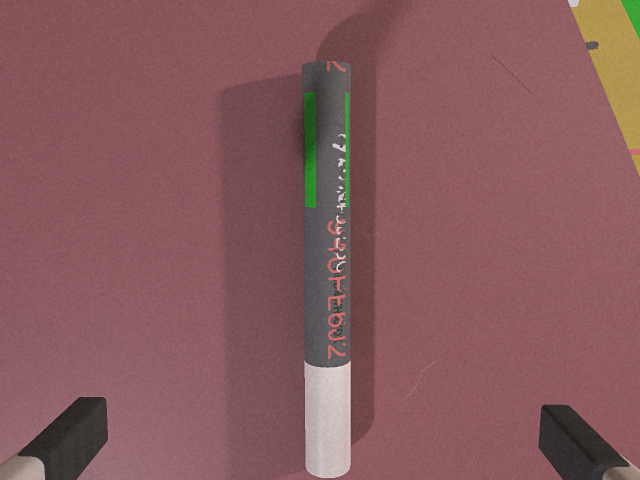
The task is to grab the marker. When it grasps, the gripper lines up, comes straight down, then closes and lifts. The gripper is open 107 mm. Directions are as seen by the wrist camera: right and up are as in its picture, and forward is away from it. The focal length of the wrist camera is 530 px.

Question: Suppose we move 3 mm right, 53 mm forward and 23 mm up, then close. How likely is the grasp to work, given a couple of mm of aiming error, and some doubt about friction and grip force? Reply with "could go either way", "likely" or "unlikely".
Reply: likely

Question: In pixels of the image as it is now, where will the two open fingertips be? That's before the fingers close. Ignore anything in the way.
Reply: (176, 301) and (484, 306)
